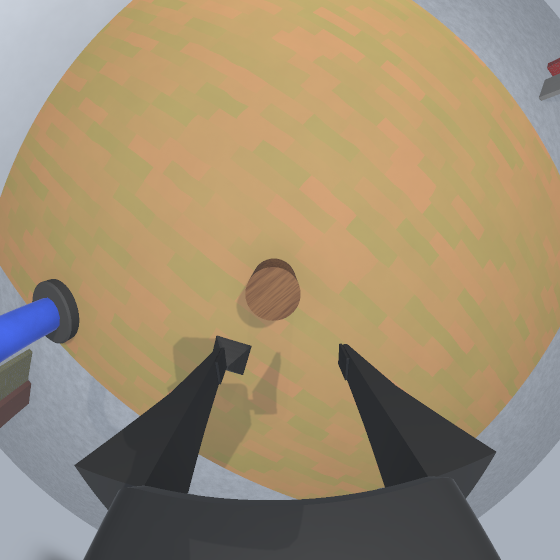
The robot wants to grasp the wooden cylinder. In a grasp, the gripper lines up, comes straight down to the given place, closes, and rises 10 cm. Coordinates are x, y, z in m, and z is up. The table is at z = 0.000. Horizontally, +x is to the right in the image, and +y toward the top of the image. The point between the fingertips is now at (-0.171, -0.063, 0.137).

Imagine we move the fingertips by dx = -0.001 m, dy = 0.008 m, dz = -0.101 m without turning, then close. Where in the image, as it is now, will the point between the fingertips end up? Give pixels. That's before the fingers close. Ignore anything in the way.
(279, 295)

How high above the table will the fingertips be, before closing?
0.036 m

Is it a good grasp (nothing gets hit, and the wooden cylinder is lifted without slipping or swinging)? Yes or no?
Yes

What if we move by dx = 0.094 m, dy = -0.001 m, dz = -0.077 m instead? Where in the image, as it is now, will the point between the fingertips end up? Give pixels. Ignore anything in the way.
(388, 311)

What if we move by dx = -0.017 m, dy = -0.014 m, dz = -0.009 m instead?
(253, 370)

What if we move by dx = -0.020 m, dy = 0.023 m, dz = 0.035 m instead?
(230, 347)

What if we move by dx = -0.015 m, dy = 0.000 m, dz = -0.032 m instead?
(258, 333)

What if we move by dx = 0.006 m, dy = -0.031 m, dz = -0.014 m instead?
(291, 388)

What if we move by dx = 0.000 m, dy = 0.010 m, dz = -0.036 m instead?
(281, 317)

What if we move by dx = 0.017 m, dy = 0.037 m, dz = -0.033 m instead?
(307, 278)

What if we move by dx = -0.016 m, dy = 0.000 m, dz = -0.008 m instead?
(253, 350)
